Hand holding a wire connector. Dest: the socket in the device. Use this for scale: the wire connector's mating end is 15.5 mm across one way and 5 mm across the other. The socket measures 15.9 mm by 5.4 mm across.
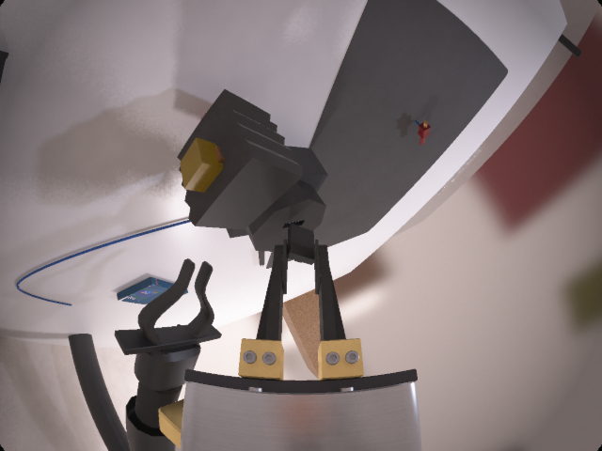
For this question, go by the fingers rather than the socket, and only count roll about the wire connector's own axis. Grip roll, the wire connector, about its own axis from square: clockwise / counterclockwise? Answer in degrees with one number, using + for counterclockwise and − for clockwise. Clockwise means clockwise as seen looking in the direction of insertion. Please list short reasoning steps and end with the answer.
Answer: Across its leading end, its midline runs from (289, 225) to (311, 233)
Square in the fingers, that would run from (288, 229) to (313, 229)
So it's rolled about 28° clockwise
So: -28
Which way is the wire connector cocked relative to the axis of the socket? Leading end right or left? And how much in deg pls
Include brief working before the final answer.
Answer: Leading end at (301, 229)
20 mm back along its center line: (301, 255)
If it were straight, that would be at (316, 255)
The difference has a component of 13.4 px left
At about 1.72 px/mm, that's 13.4 / 1.72 = 7.8 mm
Its tail end leans asin(7.8 / 20) = 23° that way, so its leading end points right
So: Right, 23 deg
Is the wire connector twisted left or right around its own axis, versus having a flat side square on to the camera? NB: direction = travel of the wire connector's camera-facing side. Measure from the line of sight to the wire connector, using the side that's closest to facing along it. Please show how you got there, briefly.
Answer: Across its leading end, its midline runs from (289, 225) to (311, 233)
Square to the camera, that would run from (288, 229) to (313, 229)
So it's rolled about 28° right
So: Right
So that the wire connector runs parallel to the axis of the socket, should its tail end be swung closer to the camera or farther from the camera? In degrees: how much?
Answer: Farther, 21 deg
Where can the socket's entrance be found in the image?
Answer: (293, 224)
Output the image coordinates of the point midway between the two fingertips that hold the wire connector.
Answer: (300, 248)
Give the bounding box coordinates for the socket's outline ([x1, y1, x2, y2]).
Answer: [282, 220, 305, 228]
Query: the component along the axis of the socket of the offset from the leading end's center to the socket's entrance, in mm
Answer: 6.2 mm
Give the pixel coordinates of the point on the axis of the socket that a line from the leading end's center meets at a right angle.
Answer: (298, 231)
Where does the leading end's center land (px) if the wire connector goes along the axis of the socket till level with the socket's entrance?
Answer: (296, 221)
